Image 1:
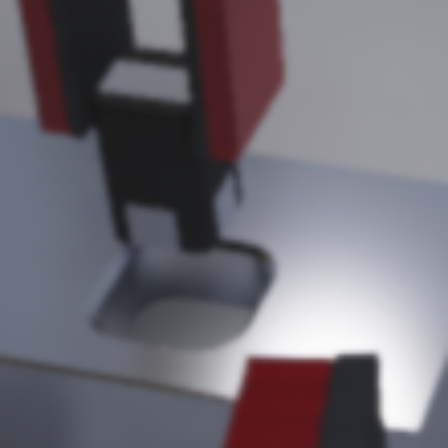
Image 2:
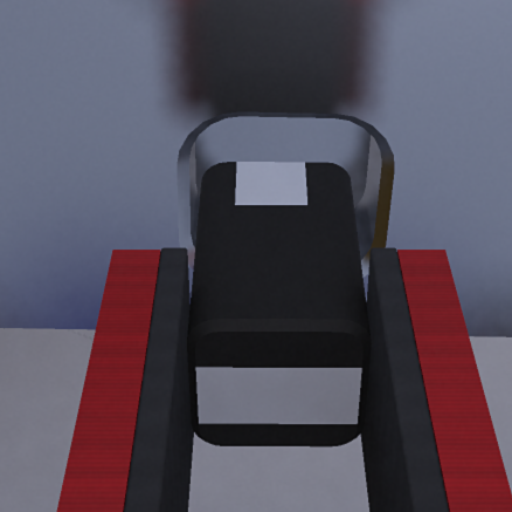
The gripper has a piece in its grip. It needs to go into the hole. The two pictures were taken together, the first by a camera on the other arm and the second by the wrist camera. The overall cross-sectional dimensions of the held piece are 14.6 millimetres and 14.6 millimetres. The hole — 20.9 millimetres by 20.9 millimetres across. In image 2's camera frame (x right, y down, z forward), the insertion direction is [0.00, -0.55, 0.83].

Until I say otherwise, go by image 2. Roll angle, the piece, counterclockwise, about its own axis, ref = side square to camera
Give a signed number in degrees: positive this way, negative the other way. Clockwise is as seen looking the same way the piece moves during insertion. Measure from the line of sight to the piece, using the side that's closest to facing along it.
-1.3
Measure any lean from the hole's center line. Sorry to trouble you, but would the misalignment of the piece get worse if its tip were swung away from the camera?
No
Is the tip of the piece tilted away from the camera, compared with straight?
No
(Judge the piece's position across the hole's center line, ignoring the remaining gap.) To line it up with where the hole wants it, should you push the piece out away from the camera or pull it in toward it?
Push out
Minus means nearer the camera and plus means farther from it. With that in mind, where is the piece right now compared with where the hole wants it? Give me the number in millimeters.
-4.4 mm
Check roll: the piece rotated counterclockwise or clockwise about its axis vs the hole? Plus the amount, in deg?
1.3° counterclockwise
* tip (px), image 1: [179, 218]
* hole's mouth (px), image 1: [182, 288]
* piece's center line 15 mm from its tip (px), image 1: [166, 131]
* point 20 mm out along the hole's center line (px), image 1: [166, 173]
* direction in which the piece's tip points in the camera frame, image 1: [-0.02, 0.75, 0.66]
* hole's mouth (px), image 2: [284, 206]
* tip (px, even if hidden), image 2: [275, 218]
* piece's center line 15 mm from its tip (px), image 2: [277, 321]
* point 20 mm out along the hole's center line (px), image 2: [288, 327]
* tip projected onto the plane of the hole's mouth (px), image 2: [274, 172]
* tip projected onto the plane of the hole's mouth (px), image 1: [186, 267]
